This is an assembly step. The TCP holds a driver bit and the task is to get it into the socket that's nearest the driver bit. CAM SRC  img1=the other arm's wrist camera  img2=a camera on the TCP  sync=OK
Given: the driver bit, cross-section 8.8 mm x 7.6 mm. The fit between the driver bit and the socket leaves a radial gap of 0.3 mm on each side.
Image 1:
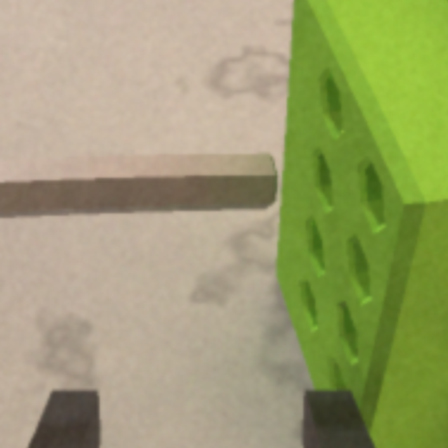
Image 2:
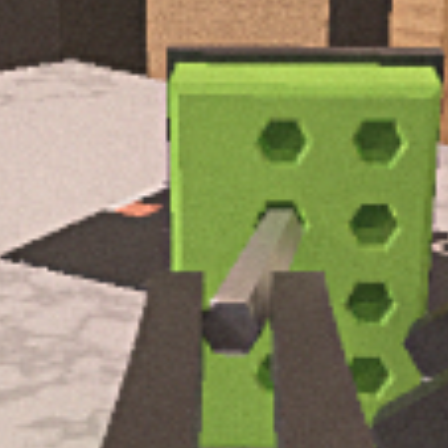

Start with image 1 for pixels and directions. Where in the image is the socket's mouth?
[322, 180]

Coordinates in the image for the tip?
[271, 181]

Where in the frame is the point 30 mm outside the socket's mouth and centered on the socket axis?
[126, 215]

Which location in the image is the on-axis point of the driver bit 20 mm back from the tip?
[137, 184]

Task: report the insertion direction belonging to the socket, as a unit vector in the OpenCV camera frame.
[0.97, -0.21, 0.10]

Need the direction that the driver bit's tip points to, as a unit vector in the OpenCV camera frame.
[0.98, -0.06, 0.19]

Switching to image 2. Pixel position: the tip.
[280, 230]

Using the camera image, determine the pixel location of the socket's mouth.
[281, 224]

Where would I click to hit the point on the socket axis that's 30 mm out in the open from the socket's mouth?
[278, 281]

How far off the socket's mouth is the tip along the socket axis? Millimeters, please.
8.1 mm

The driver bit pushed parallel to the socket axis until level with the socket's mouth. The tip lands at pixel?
[281, 216]

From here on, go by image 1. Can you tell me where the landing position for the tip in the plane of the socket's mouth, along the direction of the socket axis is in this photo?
[323, 172]

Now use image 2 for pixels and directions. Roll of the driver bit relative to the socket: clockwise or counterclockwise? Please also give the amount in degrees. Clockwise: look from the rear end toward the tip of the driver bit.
0°

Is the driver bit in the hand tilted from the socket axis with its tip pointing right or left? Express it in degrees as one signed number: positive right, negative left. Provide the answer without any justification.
5

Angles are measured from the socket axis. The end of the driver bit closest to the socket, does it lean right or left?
It leans right.

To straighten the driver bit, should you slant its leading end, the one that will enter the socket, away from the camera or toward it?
toward

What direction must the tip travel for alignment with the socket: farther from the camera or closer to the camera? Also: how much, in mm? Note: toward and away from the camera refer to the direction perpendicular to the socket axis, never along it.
1.6 mm farther

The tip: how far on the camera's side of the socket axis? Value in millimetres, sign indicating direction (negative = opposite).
1.6

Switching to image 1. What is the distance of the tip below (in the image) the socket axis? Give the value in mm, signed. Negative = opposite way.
-1.1

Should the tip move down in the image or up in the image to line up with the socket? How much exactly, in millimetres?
1.1 mm down

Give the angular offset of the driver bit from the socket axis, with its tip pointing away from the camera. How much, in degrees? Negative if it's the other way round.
4

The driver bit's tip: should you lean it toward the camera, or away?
toward
